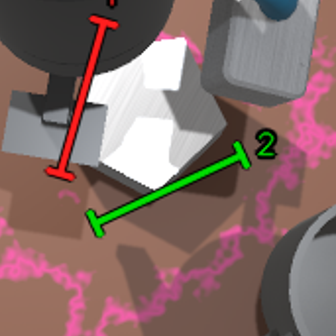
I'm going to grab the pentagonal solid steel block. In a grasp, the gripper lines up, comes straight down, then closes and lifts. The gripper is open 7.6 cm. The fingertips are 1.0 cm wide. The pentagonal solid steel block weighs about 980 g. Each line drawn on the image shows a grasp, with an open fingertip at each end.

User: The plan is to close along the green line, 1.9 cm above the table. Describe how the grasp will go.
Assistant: It slips out as the fingers close.
